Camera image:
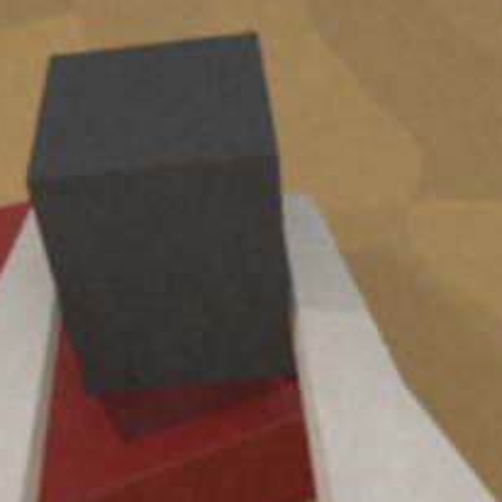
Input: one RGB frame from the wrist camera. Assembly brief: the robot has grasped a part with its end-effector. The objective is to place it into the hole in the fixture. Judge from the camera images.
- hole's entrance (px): (184, 330)
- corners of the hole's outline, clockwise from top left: (54, 299), (227, 247), (325, 363), (129, 435)
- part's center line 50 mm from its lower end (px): (153, 110)
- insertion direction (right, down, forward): [0.01, 0.82, 0.58]
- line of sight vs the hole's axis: 48°
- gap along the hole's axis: 6 mm
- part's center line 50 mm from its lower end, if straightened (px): (186, 100)
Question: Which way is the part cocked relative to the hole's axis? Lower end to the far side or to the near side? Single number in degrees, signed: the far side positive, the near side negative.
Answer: +3
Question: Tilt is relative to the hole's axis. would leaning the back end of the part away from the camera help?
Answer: yes
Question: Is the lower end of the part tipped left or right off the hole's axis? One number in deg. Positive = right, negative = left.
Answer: +7
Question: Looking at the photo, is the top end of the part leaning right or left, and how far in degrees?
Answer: Left, 7°
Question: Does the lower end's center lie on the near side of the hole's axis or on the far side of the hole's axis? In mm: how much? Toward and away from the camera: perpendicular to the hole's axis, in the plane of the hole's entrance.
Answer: near side, 1 mm
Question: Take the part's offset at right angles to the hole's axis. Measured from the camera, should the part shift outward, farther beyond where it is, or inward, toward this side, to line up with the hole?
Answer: Outward
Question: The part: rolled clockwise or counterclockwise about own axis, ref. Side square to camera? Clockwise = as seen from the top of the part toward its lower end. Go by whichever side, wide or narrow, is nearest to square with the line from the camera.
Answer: clockwise
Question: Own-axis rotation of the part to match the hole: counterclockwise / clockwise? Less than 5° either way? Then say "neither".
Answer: counterclockwise
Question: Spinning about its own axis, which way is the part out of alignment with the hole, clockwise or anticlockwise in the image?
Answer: It's out clockwise.
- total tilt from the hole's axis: 7°
